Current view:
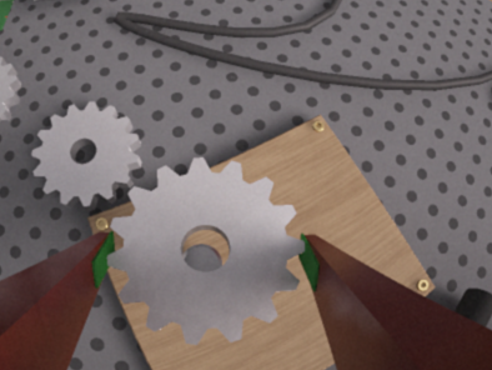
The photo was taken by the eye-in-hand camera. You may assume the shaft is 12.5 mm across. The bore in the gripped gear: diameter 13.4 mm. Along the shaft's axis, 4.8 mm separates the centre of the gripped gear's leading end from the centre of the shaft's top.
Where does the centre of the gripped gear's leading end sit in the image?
[205, 251]

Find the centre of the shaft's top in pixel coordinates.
[201, 263]

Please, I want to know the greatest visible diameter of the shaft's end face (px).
35 px

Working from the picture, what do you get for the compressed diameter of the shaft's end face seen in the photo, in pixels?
33 px

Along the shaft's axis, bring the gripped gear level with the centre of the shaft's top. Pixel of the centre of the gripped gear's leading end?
[206, 253]

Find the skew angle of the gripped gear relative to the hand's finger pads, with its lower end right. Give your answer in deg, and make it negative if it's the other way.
0

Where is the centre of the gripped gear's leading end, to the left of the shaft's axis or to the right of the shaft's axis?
Right

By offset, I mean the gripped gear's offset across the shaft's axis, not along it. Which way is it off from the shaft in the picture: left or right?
Right

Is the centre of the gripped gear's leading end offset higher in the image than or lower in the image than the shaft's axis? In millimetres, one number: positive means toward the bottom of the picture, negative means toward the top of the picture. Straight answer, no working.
-3.0

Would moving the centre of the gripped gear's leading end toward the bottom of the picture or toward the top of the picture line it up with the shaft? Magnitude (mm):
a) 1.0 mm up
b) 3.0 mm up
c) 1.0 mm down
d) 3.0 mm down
d

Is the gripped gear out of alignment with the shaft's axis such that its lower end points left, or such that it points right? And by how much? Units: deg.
0 degrees
